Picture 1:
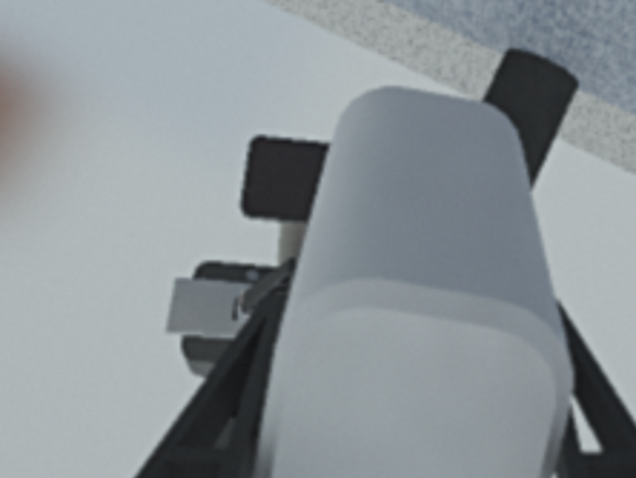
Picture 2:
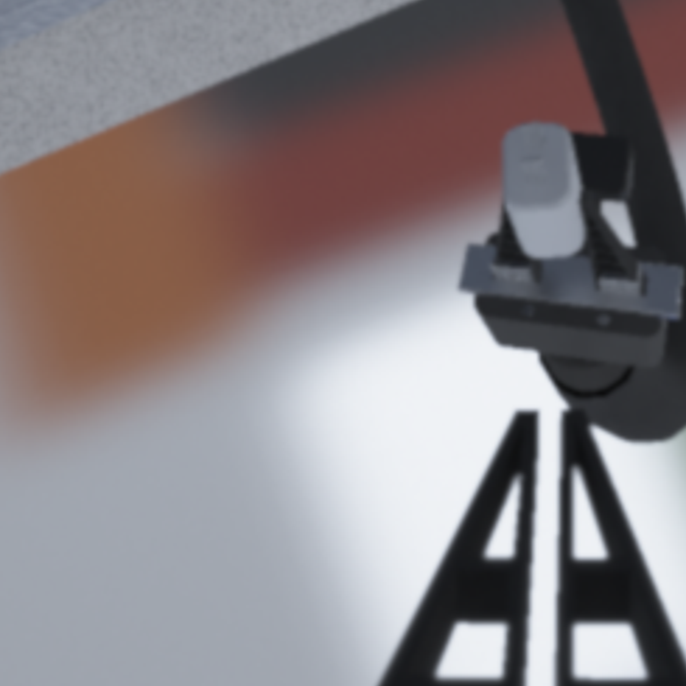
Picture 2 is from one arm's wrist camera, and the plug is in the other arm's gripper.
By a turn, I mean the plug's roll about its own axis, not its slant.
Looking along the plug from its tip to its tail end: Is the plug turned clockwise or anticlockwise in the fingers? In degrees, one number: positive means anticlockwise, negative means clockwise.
11
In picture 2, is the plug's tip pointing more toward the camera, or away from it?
toward
